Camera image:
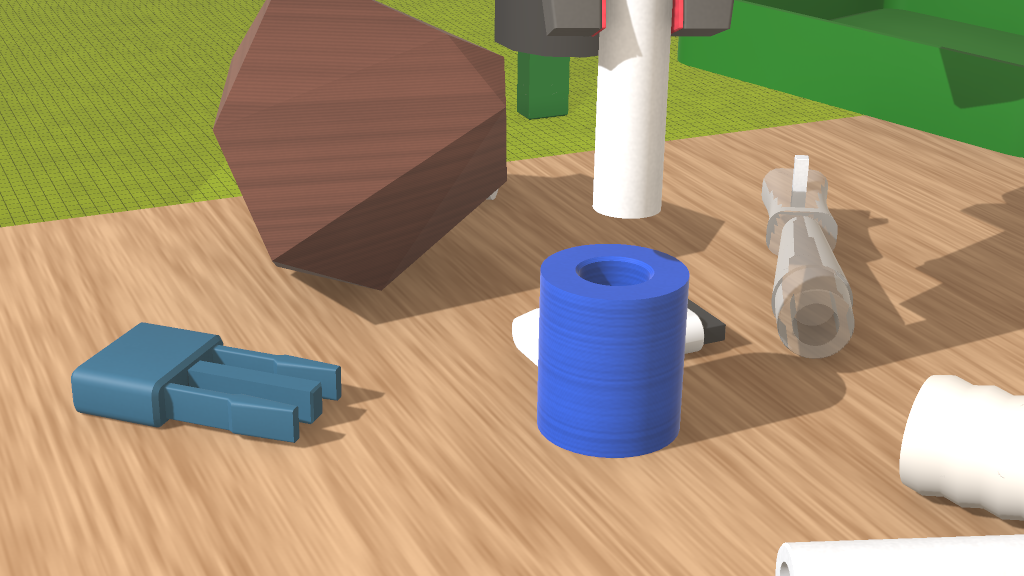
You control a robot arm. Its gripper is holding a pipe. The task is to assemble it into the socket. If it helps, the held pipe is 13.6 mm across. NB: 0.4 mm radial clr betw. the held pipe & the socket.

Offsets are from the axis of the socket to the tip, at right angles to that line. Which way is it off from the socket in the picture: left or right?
Right
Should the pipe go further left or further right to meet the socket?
left
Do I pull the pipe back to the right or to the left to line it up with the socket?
left
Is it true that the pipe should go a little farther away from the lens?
No
